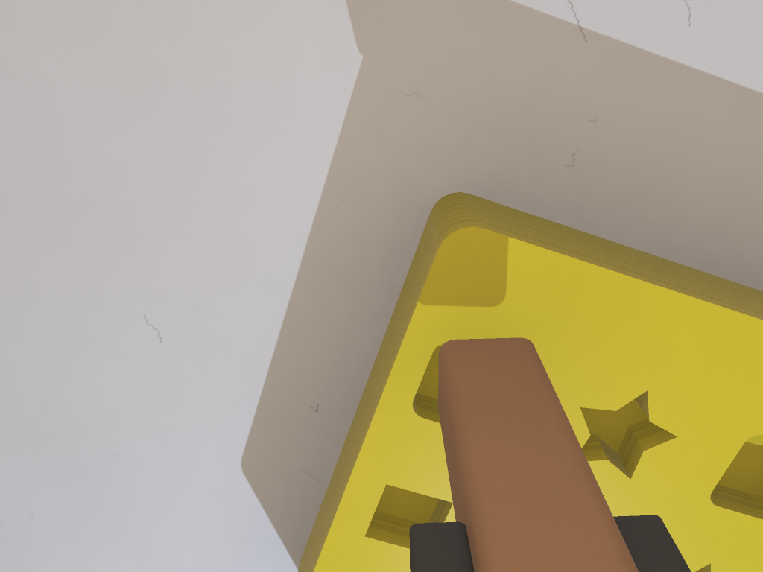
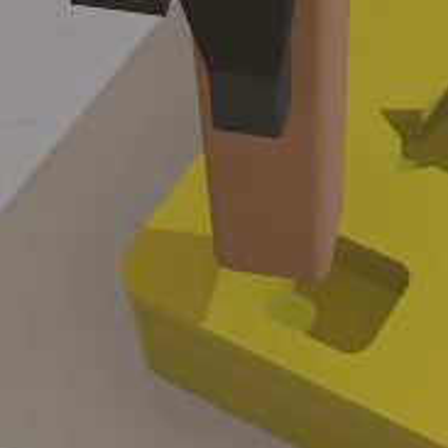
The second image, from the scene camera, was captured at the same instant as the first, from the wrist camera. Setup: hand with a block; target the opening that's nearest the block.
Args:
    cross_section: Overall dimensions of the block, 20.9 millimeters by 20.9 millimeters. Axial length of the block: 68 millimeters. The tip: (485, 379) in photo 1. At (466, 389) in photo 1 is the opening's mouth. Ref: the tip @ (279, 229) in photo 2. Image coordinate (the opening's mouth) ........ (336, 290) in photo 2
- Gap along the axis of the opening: 13.5 mm
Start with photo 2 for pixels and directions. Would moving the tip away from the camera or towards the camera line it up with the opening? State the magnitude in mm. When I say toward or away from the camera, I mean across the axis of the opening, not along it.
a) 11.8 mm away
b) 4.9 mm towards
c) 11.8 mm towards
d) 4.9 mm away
b
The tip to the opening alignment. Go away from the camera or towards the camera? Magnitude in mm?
Towards, 4.9 mm
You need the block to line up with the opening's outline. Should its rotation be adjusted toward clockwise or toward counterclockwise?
It should be adjusted toward clockwise.
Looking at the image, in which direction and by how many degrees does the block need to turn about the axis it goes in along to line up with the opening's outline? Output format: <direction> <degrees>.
clockwise 20
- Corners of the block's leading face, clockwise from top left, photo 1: (438, 339), (536, 336), (529, 417), (437, 420)
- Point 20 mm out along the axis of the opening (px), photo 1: (475, 438)
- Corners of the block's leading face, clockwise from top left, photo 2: (235, 176), (346, 192), (326, 285), (210, 267)
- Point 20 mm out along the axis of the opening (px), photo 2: (334, 227)
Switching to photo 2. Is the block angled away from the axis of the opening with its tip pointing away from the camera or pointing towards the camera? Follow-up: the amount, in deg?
Towards, 1°
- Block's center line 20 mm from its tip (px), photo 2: (277, 157)
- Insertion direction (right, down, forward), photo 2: [0.03, 0.48, 0.88]
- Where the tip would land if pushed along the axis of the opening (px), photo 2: (283, 271)
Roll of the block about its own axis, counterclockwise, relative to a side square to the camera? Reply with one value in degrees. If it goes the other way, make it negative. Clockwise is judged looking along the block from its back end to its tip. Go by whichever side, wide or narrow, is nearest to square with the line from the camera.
-12
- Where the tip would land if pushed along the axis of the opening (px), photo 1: (478, 350)
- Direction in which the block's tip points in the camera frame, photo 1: [-0.01, -0.41, 0.91]
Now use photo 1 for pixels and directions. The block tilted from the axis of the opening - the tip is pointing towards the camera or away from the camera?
Towards
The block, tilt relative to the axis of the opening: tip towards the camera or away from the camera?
Towards
